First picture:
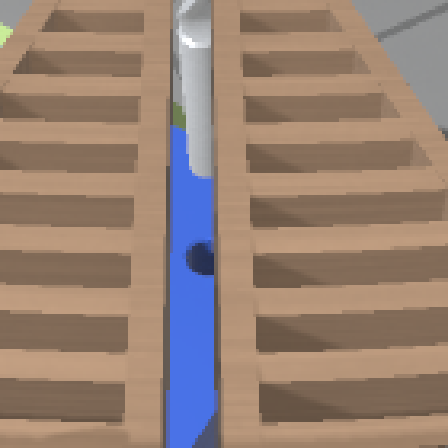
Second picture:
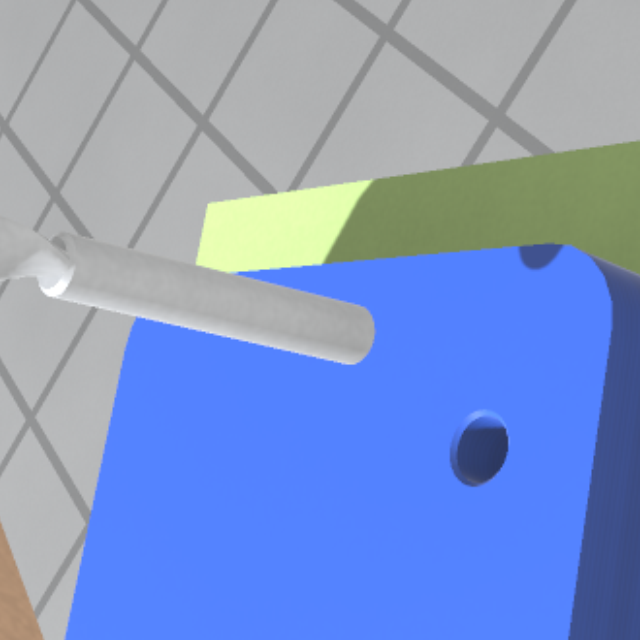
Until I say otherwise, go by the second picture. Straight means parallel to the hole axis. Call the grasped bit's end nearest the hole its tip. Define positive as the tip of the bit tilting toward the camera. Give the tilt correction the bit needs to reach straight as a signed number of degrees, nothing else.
3
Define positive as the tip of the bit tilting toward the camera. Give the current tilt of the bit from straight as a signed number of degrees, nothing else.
-3
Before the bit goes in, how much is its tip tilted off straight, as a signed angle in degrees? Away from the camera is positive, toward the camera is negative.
+3°
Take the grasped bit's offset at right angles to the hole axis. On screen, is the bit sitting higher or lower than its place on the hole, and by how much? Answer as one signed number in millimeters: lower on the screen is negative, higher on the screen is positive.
+5.4 mm
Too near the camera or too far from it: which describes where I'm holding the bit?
Too far from it.
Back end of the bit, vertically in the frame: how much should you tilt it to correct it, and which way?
5°, up
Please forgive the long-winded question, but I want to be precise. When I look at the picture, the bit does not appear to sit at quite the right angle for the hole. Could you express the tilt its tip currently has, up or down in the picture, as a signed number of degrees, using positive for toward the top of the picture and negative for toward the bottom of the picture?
+5°
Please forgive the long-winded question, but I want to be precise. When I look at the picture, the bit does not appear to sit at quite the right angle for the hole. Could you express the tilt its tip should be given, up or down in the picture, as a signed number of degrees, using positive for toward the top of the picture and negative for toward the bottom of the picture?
-5°
